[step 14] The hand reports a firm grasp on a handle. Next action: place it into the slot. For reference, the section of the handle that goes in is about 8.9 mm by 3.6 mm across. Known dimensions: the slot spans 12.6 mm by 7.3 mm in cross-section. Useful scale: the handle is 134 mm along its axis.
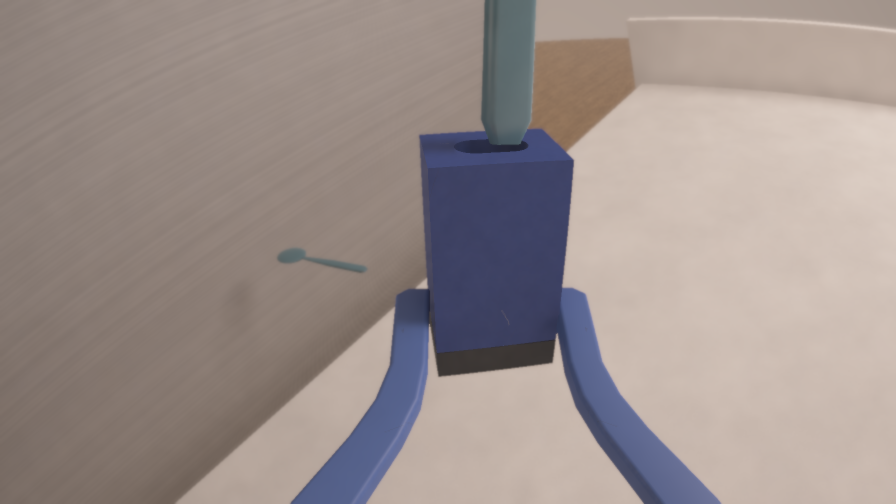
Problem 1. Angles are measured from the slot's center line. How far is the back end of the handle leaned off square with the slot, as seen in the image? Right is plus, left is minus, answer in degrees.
2°

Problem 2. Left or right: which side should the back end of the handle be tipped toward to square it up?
Left

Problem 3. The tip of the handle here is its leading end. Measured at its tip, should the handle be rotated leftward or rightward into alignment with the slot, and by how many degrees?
Rightward, 2°

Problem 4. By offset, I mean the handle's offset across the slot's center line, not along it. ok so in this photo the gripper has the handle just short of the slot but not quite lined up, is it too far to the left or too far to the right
too far to the right

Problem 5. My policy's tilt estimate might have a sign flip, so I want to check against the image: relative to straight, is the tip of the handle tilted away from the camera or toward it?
The tip is tilted toward the camera.
